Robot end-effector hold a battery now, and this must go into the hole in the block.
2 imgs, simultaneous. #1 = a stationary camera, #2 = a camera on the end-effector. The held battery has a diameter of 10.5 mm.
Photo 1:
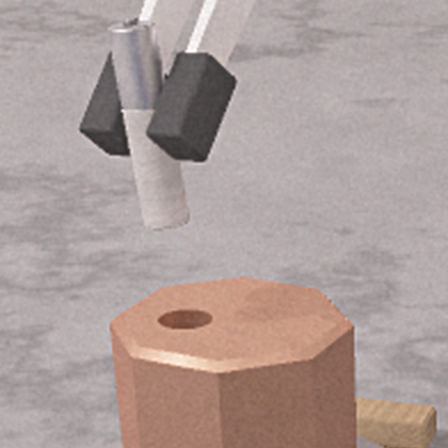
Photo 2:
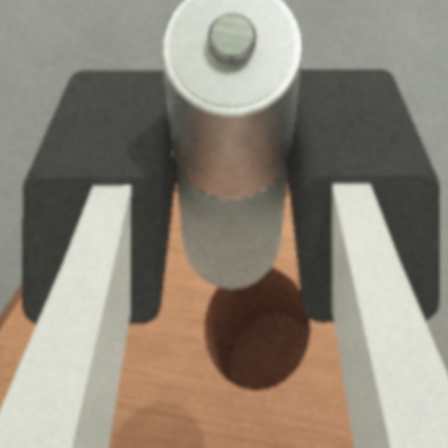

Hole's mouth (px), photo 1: (185, 319)
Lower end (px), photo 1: (167, 223)
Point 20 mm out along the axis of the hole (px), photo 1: (179, 238)
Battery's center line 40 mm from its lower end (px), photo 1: (134, 43)
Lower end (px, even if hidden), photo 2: (231, 233)
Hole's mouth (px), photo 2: (257, 325)
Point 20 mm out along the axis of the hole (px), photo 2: (237, 281)
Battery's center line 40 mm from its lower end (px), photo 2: (232, 66)
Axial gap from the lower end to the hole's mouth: 25 mm
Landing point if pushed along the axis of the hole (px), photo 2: (255, 293)
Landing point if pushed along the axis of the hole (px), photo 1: (175, 323)
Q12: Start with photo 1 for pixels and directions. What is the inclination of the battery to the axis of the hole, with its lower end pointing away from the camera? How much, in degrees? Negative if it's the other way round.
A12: -4
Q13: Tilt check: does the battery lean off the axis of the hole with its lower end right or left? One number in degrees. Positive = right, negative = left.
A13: 6
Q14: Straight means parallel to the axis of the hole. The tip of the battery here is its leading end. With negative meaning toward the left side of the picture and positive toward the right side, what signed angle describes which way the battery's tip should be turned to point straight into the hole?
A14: -6°
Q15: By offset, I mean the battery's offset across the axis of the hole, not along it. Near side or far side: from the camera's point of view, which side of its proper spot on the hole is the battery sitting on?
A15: Near side
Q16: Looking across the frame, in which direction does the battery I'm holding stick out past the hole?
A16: To the left.
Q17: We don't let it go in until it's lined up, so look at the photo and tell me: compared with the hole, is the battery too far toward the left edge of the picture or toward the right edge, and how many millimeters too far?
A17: Toward the left edge, 2 mm
